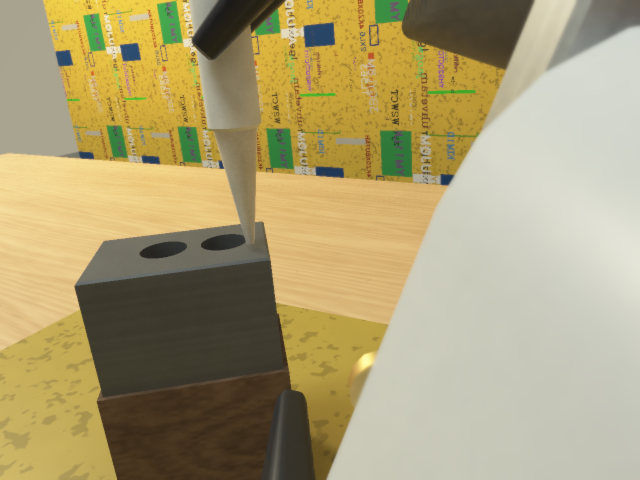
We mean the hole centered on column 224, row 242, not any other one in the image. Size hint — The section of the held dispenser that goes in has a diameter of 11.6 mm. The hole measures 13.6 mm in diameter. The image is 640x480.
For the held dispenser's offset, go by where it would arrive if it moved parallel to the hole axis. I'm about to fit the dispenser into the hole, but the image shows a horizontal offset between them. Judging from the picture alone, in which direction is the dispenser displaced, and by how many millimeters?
Right, 7.4 mm.
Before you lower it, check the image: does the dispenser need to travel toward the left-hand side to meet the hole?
Yes
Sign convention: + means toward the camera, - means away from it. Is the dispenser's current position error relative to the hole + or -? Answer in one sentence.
The error is +.
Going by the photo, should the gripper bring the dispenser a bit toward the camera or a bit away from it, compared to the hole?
A bit away from the camera, 8.7 mm.
